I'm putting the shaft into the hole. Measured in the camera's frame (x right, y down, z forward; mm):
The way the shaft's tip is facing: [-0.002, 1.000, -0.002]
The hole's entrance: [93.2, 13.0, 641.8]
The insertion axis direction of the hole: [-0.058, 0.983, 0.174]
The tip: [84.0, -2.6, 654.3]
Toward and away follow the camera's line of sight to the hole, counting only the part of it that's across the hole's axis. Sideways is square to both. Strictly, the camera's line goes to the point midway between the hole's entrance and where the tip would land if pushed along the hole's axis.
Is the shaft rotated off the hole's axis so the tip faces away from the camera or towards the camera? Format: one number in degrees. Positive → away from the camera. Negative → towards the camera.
-10

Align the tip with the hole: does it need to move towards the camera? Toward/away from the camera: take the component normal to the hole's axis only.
yes

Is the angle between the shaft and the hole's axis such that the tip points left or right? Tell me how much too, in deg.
right, 5 deg

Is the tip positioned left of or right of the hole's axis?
left
